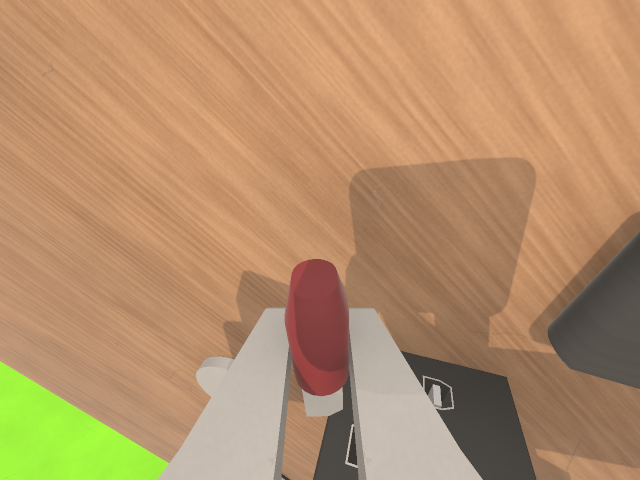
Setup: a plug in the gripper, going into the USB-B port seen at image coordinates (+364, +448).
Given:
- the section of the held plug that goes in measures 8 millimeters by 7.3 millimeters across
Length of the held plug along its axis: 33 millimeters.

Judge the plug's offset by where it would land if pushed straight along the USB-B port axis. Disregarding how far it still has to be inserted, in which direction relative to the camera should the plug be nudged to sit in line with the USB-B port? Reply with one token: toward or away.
away
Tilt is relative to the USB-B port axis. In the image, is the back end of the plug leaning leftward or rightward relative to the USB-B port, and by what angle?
Leftward, 4°
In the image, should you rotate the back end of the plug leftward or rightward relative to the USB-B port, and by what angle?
Rightward, 4°
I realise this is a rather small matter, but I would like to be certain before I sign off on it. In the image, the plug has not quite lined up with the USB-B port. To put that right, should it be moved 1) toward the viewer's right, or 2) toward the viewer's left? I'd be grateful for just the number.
1
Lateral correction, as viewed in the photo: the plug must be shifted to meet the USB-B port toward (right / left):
Right
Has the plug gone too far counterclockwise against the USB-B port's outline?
Yes
